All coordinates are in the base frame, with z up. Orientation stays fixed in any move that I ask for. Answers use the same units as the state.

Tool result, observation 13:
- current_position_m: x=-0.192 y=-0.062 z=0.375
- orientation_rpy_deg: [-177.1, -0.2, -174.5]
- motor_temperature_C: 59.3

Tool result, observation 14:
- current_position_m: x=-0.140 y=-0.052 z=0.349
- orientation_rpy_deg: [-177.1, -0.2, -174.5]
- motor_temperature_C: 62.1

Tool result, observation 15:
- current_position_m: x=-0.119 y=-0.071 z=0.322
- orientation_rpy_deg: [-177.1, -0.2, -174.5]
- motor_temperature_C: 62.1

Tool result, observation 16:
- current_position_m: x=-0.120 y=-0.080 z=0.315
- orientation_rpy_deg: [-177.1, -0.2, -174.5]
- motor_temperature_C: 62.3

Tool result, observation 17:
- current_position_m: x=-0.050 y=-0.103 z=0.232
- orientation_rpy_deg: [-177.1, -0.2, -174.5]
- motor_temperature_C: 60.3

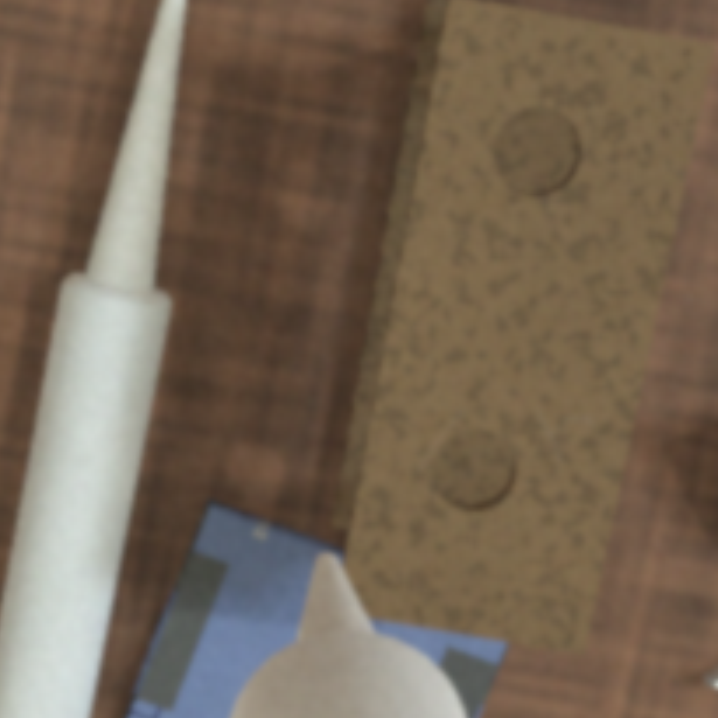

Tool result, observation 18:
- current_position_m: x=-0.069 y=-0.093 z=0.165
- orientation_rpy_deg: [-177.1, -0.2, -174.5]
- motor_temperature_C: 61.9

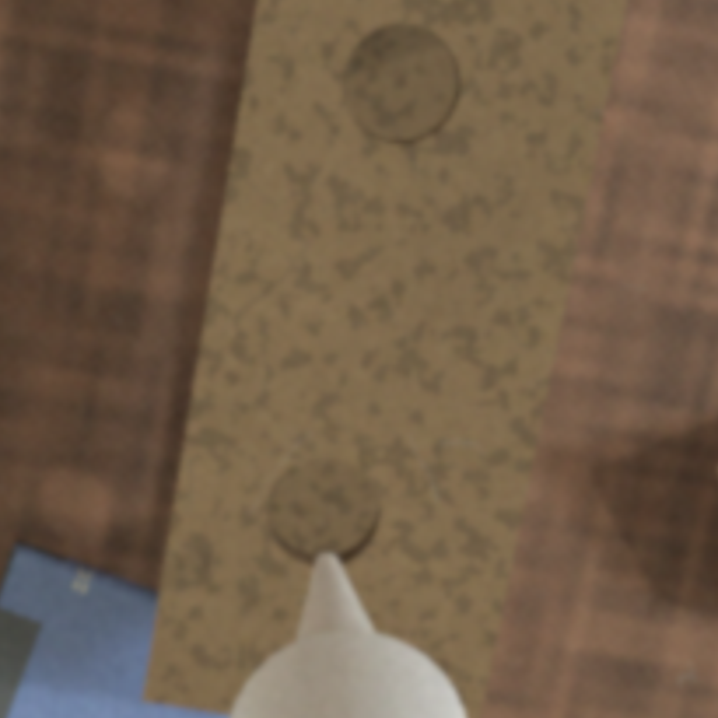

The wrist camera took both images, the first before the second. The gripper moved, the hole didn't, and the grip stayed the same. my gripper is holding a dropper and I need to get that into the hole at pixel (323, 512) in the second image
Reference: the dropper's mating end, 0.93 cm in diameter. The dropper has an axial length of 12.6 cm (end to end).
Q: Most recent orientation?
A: [-177.1, -0.2, -174.5]
